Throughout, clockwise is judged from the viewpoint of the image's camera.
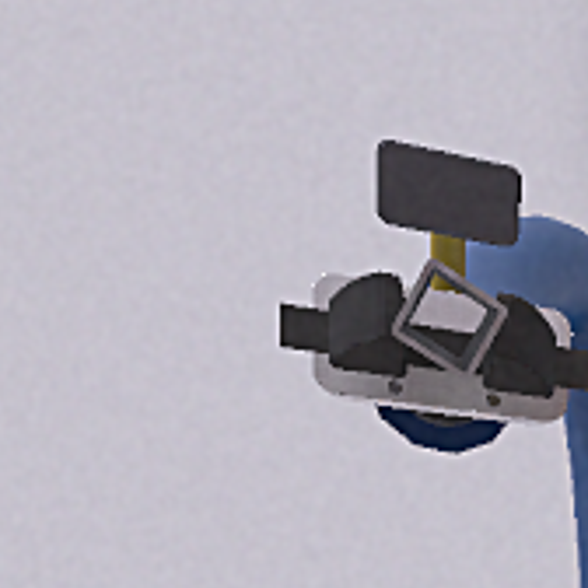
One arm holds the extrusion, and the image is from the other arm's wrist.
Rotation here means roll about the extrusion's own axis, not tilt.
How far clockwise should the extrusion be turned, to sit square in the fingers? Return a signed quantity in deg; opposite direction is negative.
-26
